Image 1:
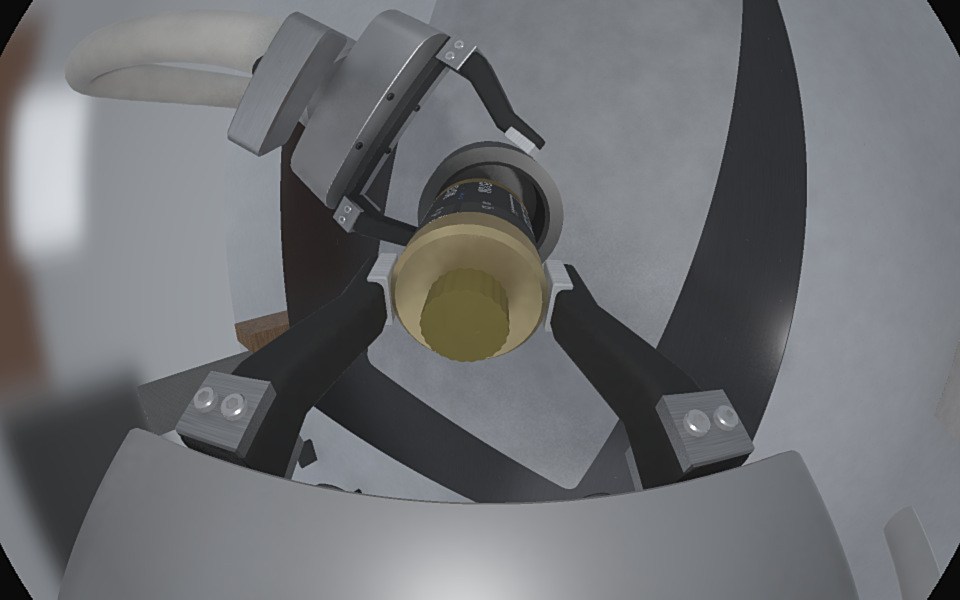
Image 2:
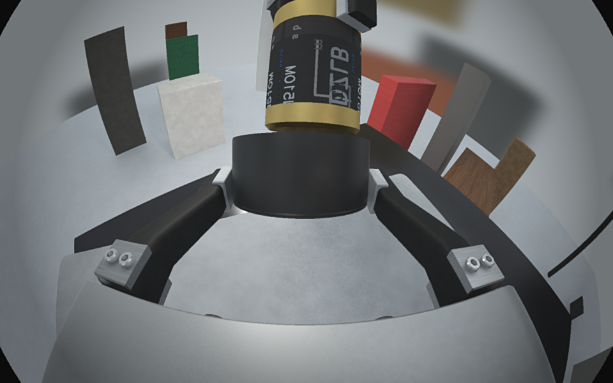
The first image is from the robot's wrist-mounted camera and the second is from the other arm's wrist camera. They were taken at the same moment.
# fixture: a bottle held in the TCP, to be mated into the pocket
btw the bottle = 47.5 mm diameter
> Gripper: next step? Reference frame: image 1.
Tilt the bottle's tail end 2.8° right, pivoting on its leading end. Shift the bottle 6.1 mm right. Then slide it straight in.
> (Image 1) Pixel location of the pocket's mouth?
(491, 220)
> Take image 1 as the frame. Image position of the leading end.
(478, 227)
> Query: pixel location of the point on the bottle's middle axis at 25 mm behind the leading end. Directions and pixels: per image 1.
(475, 248)
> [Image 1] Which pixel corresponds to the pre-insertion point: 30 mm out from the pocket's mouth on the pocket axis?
(493, 244)
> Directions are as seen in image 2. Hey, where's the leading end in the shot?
(311, 131)
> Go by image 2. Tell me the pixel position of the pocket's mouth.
(301, 139)
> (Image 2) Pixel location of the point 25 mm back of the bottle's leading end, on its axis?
(314, 84)
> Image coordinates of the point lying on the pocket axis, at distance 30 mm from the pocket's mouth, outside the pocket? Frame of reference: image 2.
(302, 85)
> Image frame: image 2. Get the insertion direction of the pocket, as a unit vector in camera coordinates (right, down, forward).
[-0.02, 0.99, 0.16]
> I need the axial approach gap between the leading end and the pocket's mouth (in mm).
4.0
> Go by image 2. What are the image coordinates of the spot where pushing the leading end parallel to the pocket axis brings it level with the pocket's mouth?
(311, 139)
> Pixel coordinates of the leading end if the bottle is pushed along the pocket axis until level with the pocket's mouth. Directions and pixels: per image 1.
(478, 224)
